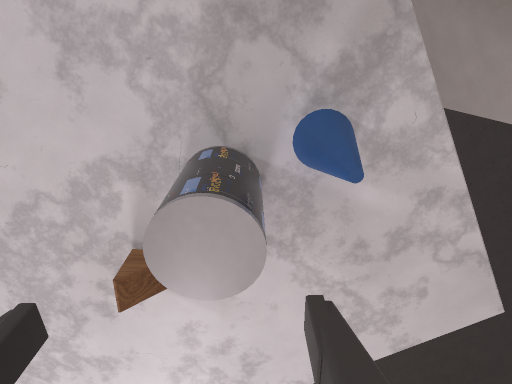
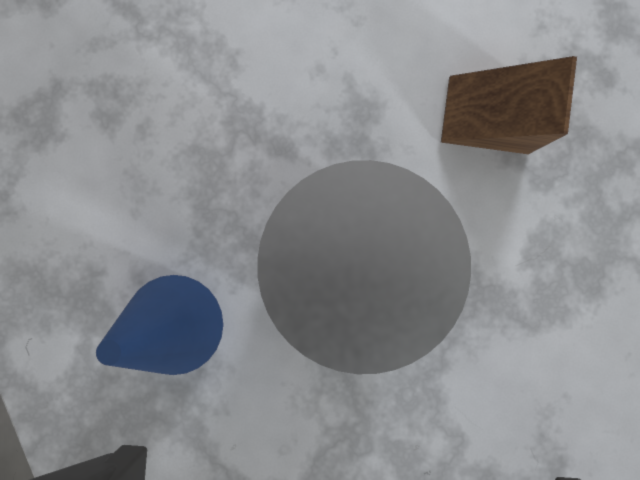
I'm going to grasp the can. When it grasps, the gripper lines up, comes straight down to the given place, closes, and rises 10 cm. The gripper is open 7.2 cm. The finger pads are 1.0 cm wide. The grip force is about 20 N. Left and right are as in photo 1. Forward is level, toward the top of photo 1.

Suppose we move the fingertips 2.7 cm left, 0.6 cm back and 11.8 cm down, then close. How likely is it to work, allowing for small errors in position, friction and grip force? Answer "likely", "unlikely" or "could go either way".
unlikely
